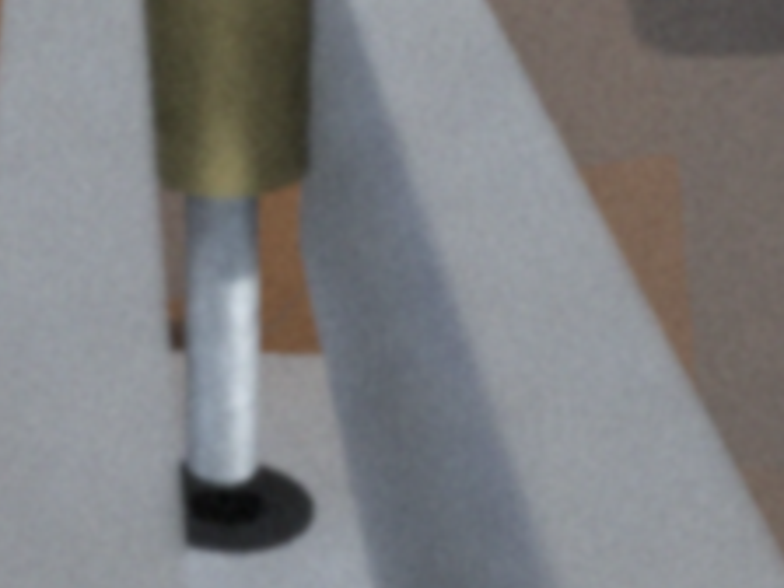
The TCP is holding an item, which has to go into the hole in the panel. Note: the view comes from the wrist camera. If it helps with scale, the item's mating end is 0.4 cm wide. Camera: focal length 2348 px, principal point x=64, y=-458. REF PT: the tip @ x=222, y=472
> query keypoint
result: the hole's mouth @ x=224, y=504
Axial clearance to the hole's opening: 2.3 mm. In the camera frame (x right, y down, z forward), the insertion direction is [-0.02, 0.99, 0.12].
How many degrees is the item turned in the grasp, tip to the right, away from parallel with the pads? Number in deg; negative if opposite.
2
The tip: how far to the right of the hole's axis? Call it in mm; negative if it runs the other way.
0
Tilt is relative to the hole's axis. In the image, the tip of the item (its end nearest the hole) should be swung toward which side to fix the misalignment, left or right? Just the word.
left
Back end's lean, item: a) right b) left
b
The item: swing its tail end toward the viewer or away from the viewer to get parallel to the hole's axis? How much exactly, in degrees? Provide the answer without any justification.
0°
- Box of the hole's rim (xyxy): [182, 482, 266, 527]
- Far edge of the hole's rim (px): x=225, y=482
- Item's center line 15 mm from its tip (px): x=221, y=213
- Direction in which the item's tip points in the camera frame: [0.01, 0.99, 0.13]
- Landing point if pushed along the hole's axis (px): x=221, y=511
